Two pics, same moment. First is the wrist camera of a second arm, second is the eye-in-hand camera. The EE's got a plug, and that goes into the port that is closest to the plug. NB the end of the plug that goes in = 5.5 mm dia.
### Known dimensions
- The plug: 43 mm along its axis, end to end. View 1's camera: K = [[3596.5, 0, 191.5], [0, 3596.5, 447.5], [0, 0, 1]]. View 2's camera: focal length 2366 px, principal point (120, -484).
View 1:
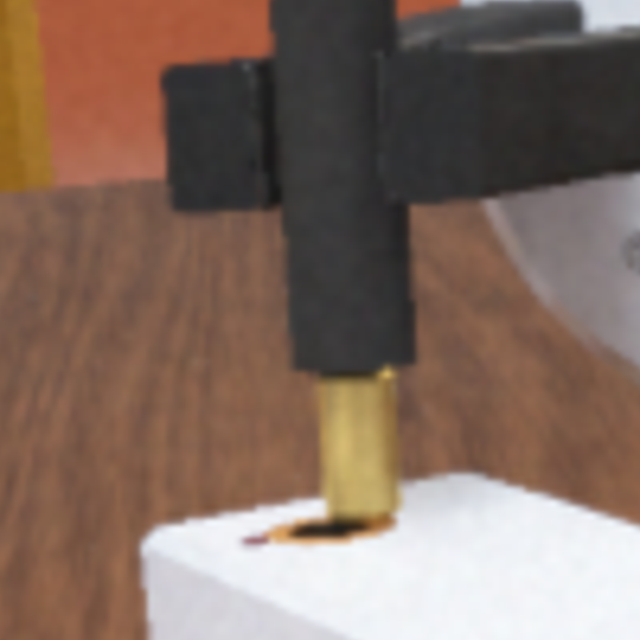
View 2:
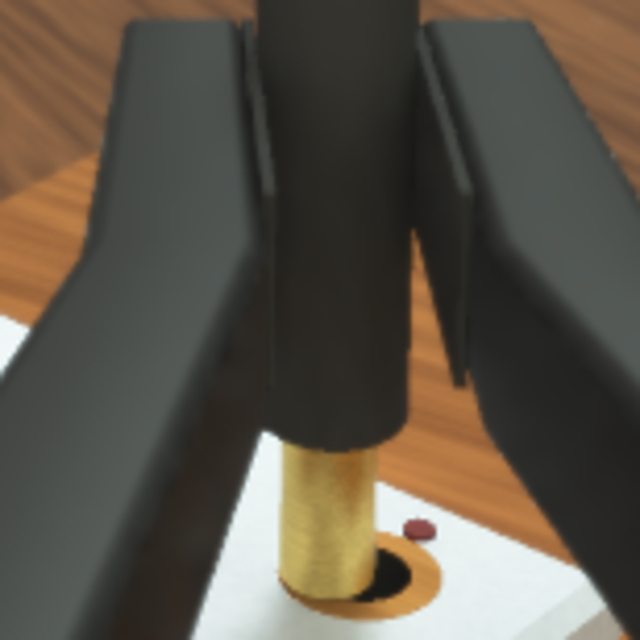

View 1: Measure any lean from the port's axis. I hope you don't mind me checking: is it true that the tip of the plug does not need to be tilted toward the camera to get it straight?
Yes
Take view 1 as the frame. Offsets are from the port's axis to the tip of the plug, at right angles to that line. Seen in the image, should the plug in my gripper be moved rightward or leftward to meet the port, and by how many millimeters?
Leftward, 2.4 mm
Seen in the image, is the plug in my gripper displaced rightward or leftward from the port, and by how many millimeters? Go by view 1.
Rightward, 2.4 mm
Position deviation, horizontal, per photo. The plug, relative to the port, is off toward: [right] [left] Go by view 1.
Right
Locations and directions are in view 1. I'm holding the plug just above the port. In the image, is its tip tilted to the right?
No
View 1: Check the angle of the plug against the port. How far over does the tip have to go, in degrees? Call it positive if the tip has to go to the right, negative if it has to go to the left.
+2°
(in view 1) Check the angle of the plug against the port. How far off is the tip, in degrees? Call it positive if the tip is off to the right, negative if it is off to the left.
-2°
